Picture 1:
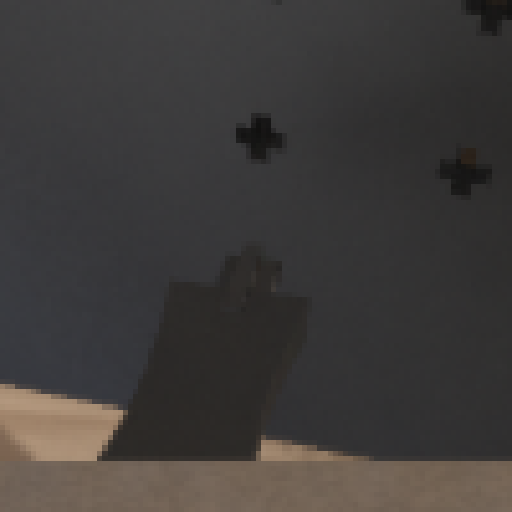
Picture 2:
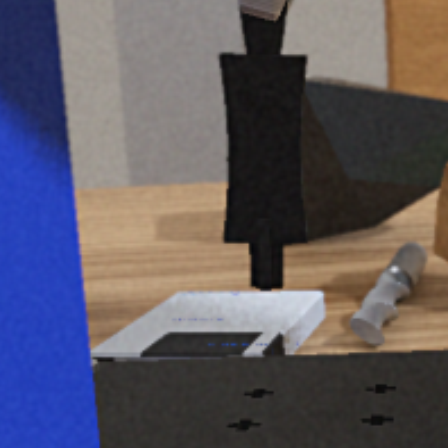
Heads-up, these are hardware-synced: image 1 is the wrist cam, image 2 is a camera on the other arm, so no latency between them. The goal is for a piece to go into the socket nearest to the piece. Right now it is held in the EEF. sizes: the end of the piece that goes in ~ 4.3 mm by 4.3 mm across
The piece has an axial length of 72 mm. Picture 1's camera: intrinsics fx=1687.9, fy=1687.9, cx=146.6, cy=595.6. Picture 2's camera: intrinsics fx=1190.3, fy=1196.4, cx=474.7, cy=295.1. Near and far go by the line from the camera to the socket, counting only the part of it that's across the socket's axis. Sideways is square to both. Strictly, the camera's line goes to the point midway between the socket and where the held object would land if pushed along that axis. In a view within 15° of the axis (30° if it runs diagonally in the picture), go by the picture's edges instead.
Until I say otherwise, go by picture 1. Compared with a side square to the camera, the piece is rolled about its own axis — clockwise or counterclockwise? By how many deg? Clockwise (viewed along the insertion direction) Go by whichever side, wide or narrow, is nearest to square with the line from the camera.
Can't tell exactly from this view: somewhere between 7° clockwise and 21° counterclockwise. A closer look or another angle would help.
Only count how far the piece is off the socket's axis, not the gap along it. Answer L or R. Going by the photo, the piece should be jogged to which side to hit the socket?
L
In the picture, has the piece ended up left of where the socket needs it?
No
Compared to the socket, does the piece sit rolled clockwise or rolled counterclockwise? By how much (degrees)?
Hard to tell from this view: somewhere between 4° clockwise and 24° counterclockwise. I'd look again from closer, or from another side.
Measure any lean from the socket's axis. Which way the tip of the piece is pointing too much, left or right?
It points too much to the left.
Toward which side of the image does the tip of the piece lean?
Left
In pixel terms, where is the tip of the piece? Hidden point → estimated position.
(254, 265)
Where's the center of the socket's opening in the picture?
(259, 138)
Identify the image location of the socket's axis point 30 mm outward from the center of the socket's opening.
(161, 323)
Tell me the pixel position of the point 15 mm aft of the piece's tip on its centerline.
(213, 377)
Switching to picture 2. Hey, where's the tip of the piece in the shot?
(267, 287)
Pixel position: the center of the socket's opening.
(244, 425)
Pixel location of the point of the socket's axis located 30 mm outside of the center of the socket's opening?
(228, 202)
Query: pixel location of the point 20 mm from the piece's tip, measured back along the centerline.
(264, 132)
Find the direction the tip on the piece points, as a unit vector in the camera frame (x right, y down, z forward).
[-0.03, 0.97, 0.24]
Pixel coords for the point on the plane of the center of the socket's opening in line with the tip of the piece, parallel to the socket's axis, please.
(276, 425)
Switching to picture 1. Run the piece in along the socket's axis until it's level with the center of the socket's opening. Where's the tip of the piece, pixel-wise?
(307, 153)
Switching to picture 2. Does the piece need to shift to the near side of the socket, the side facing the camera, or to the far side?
far
